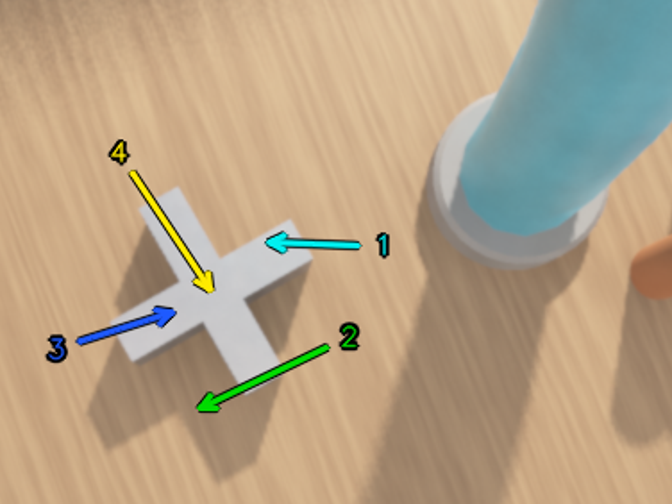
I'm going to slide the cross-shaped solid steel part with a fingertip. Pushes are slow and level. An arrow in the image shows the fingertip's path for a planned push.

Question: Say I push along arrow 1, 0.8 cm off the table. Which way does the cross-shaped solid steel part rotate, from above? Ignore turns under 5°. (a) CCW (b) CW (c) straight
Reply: a
